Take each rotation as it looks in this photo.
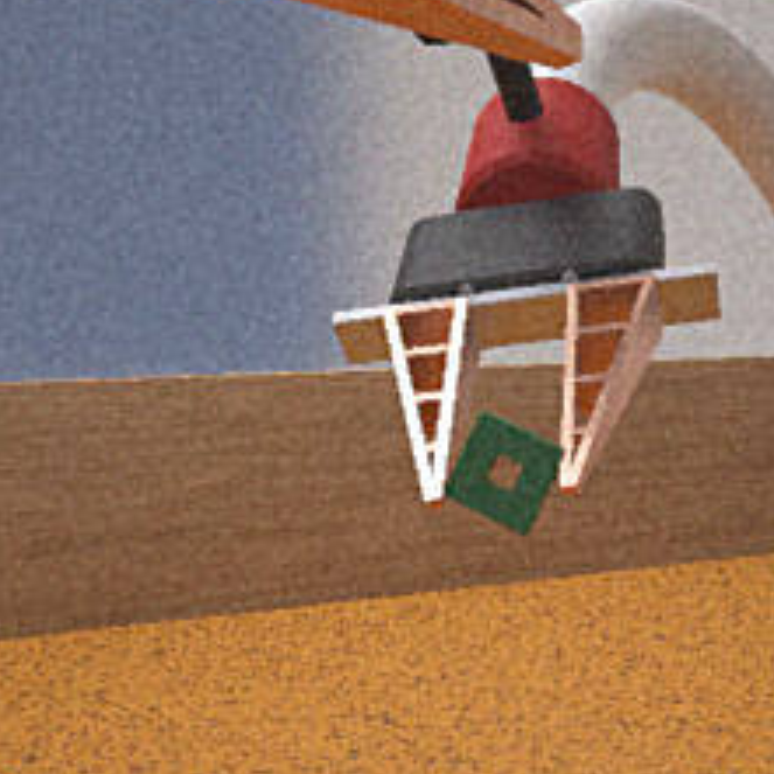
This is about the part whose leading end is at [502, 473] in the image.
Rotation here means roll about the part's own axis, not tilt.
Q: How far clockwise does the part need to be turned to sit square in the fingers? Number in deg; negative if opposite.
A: -32
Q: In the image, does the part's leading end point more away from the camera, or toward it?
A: toward
